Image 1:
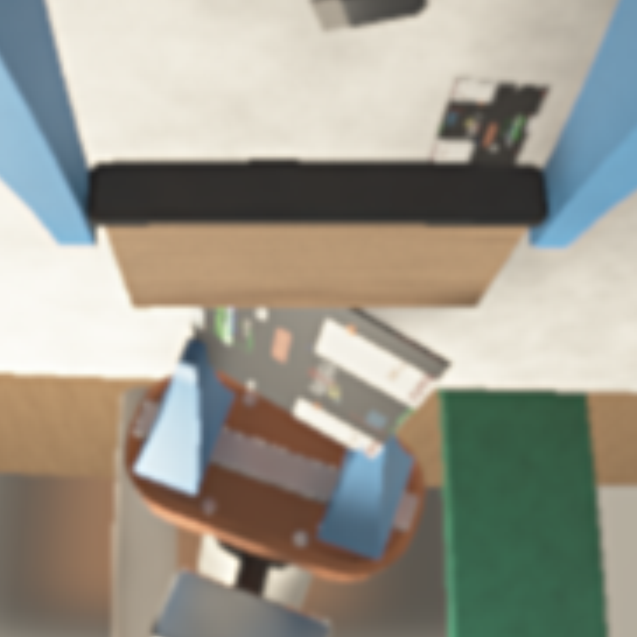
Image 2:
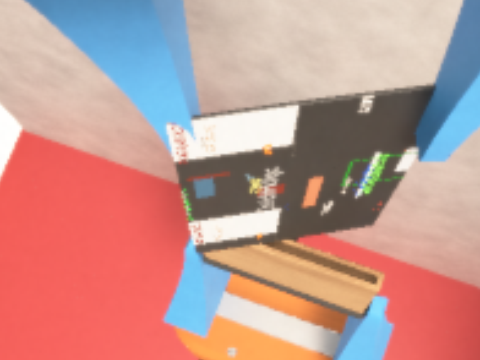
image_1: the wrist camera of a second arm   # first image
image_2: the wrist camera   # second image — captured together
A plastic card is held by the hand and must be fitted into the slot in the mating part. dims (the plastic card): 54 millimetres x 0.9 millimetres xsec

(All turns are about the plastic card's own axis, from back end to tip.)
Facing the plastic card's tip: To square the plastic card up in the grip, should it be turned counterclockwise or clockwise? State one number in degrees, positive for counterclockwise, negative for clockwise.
10

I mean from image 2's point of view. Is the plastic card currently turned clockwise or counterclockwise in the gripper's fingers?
Counterclockwise

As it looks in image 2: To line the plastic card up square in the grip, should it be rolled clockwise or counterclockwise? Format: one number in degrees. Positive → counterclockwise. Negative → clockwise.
-10
